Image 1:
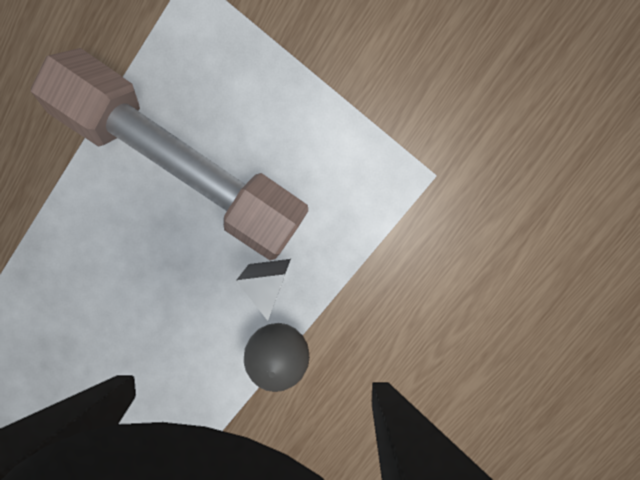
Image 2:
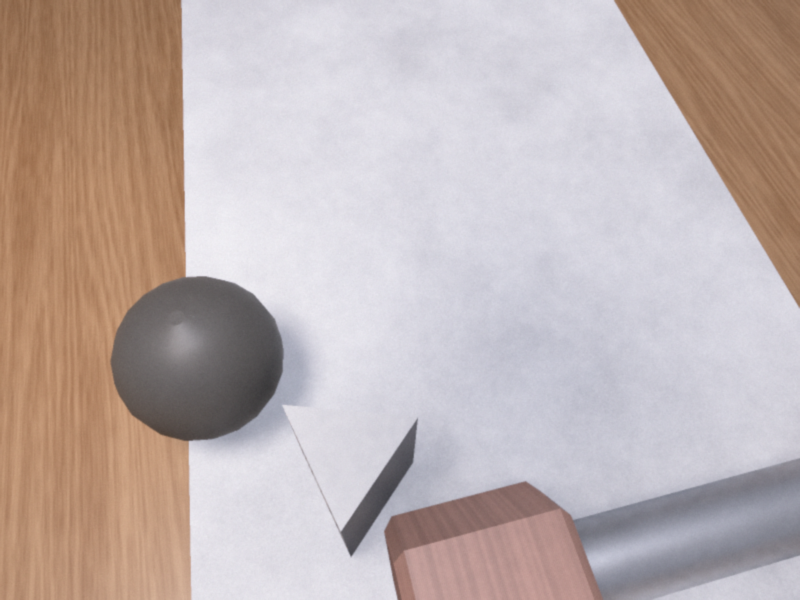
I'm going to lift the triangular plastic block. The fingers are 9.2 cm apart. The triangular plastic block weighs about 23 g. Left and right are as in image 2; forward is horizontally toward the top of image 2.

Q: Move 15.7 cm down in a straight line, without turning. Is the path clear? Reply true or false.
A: true
